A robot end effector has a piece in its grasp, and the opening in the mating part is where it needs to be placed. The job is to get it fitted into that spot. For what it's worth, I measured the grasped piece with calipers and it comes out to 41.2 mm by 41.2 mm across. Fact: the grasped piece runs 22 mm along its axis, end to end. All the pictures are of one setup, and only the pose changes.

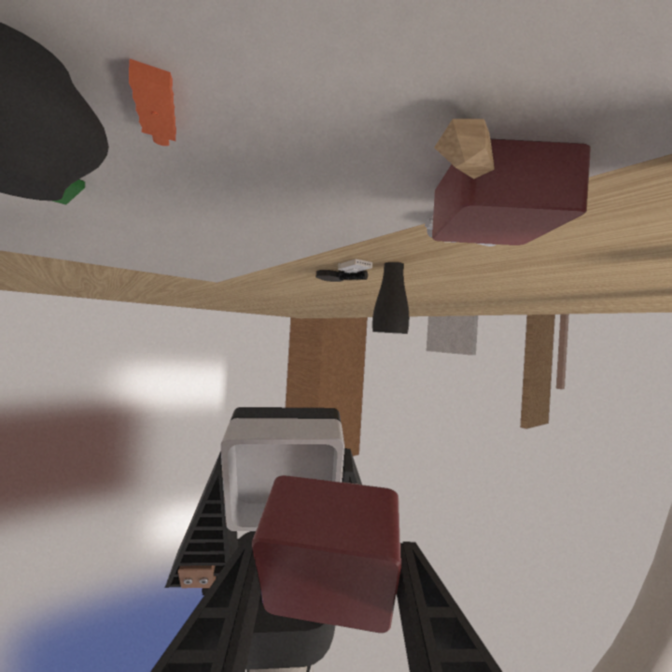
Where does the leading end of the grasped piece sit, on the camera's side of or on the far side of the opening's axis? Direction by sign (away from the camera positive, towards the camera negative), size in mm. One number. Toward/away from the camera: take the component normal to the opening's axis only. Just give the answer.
-7.1

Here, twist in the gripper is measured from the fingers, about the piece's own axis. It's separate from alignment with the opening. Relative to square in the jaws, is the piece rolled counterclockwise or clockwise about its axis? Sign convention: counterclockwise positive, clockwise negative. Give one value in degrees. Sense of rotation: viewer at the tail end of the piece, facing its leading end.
0

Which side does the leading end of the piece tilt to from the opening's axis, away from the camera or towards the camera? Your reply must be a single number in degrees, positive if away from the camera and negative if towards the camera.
-8

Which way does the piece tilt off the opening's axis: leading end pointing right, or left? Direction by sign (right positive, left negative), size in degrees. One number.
12

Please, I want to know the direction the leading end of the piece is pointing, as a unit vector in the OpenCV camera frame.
[0.14, -0.46, 0.88]

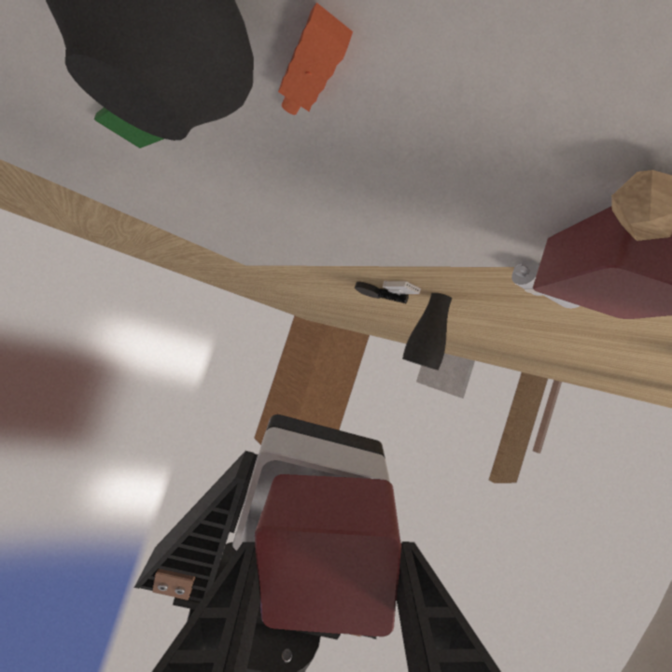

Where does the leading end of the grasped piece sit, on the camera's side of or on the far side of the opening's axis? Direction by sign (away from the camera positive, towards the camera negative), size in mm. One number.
-2.5

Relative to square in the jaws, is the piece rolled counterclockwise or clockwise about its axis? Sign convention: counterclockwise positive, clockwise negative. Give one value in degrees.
0

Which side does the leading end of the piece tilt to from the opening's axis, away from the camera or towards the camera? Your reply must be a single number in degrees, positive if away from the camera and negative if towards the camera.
1

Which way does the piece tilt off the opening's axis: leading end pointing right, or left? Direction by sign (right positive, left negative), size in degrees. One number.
4

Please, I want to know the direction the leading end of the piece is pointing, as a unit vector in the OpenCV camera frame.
[0.06, -0.30, 0.95]

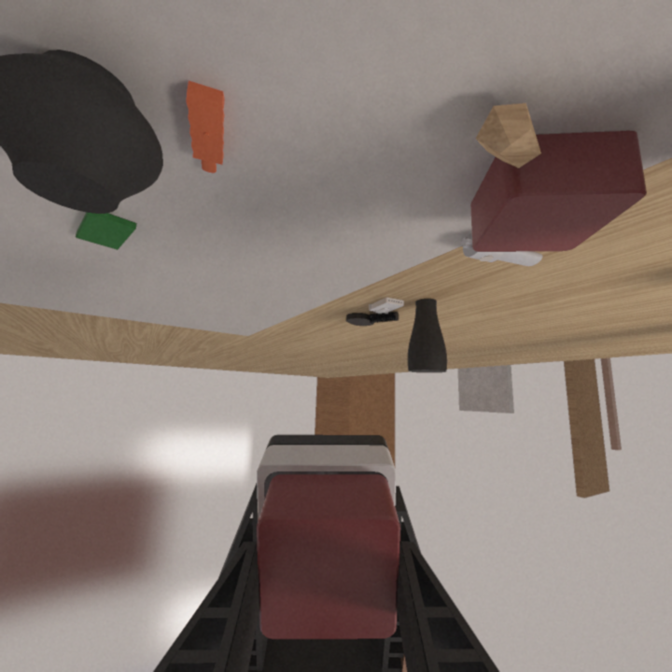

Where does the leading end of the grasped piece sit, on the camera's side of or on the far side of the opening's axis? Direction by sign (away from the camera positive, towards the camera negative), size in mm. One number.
-0.7

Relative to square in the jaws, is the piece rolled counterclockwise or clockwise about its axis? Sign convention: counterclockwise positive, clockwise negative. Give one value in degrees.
0

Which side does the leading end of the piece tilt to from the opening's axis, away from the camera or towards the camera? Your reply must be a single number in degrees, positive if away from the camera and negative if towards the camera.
0

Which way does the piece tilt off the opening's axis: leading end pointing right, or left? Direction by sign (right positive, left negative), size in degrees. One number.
0

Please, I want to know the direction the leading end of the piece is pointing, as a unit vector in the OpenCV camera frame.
[-0.01, -0.15, 0.99]

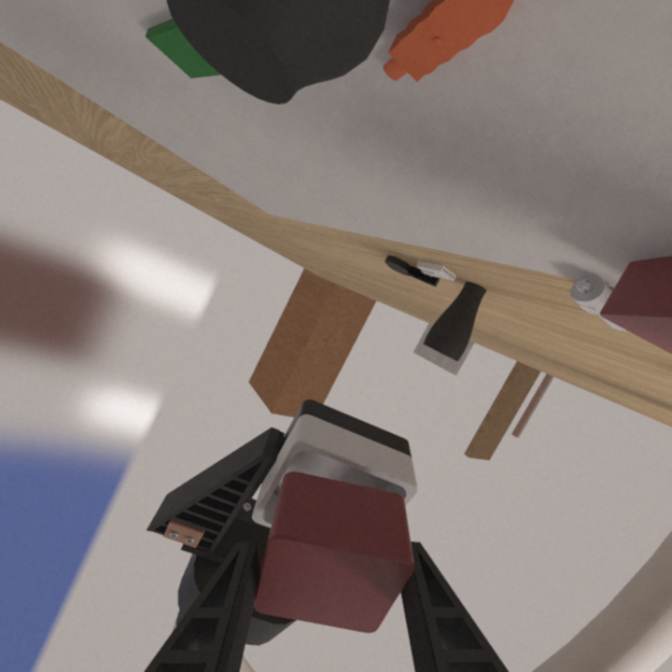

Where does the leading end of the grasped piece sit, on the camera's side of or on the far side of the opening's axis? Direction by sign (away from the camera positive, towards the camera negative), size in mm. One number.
-2.3

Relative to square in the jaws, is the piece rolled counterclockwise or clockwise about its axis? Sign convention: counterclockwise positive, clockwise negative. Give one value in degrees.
-13

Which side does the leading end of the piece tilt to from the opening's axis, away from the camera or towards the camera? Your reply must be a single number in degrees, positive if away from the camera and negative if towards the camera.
0

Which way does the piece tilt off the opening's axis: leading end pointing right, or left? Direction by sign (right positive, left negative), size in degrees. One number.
0

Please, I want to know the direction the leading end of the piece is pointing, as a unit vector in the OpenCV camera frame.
[0.06, -0.44, 0.90]

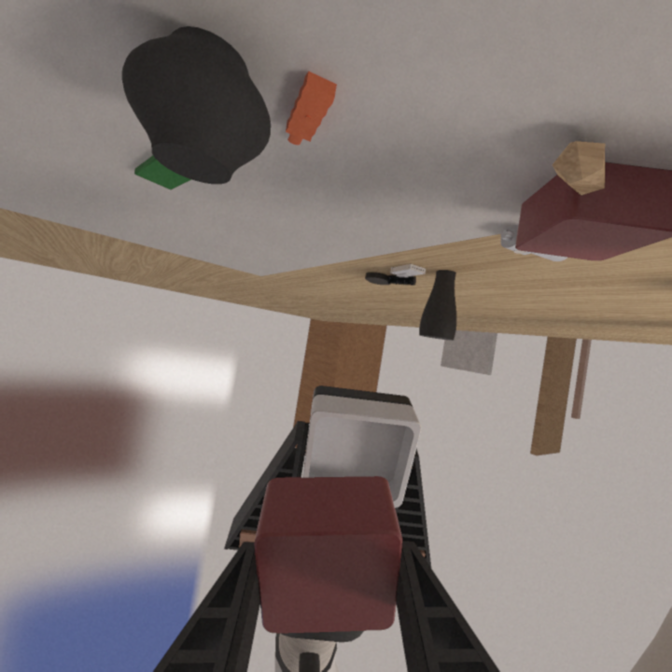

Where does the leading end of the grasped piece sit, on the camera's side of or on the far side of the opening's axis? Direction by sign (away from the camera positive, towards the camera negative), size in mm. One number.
-3.0

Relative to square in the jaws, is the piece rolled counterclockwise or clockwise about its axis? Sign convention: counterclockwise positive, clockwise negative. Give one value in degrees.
0

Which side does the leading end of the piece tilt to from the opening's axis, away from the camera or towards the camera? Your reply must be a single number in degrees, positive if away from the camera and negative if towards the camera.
0

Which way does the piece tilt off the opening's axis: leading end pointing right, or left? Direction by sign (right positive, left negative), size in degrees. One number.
-1

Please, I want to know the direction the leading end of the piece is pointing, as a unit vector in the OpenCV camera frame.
[-0.03, -0.32, 0.95]

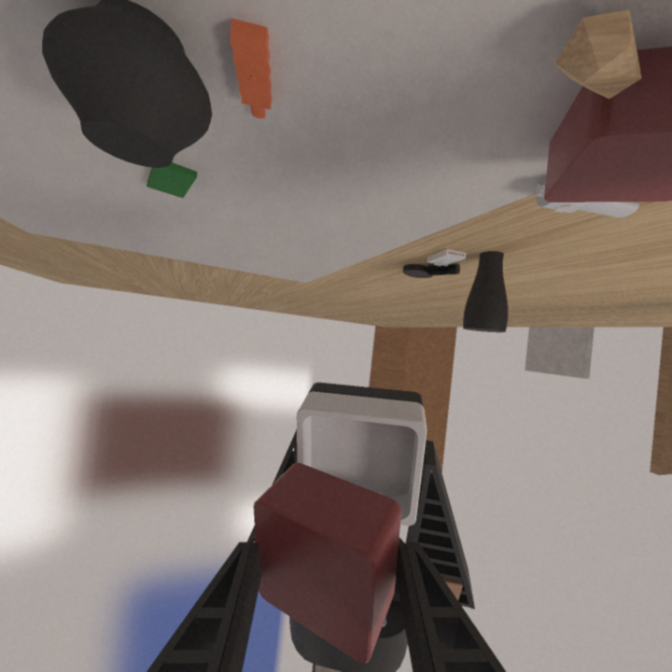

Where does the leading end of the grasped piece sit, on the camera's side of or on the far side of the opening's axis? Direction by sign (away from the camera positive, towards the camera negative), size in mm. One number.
10.5

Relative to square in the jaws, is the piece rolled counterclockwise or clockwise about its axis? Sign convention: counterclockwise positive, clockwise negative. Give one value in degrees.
-1

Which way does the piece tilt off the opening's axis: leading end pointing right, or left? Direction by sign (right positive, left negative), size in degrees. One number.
18

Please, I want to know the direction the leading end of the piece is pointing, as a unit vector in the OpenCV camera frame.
[0.48, -0.24, 0.84]

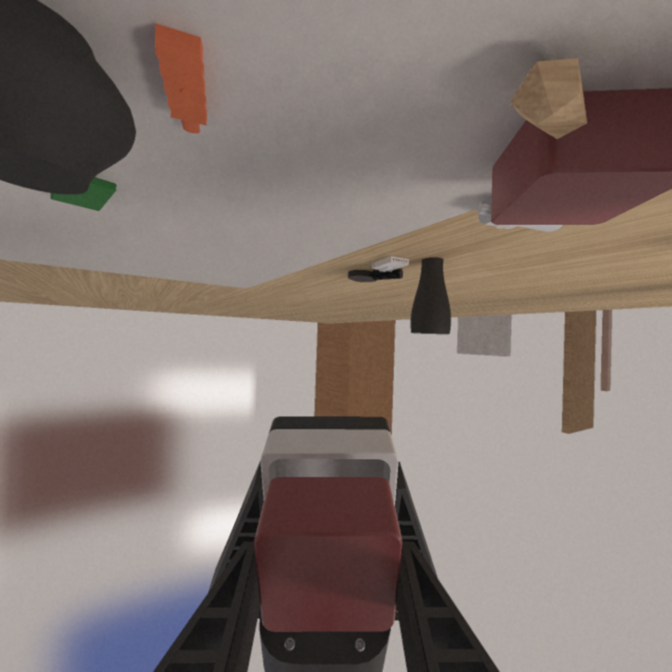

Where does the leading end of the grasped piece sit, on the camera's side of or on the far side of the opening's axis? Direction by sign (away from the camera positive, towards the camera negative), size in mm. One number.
0.0

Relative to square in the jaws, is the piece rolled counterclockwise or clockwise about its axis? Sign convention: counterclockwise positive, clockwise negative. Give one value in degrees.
0

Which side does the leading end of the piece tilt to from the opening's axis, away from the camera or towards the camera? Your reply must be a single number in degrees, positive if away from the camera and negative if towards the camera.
0

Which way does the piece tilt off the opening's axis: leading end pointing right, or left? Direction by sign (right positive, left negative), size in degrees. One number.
0

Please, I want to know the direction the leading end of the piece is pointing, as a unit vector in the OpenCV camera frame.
[-0.01, -0.32, 0.95]

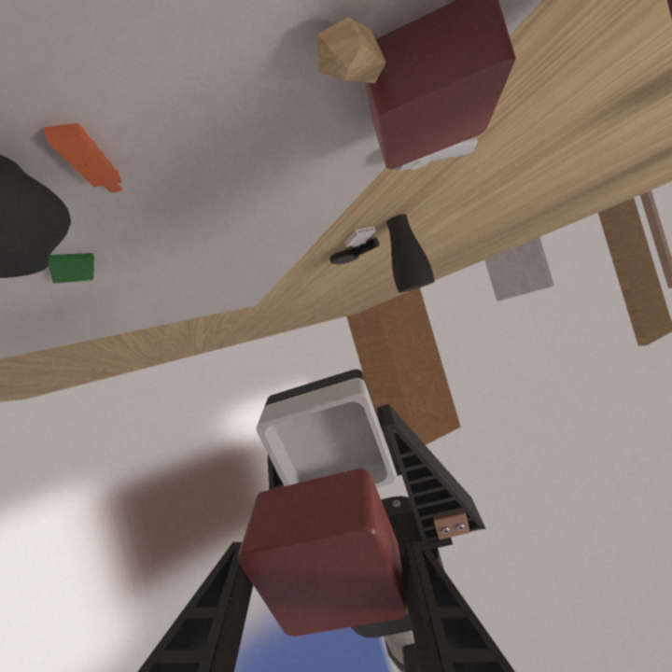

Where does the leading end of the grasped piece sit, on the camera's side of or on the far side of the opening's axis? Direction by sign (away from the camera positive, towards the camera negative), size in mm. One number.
4.8

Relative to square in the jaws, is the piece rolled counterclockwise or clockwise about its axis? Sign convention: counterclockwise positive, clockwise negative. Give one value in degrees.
19

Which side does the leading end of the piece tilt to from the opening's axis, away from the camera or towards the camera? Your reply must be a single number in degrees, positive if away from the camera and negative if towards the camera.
-2

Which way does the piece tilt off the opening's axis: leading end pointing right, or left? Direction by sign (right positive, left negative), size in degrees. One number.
1

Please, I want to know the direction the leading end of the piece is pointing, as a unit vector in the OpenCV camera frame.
[0.03, -0.37, 0.93]
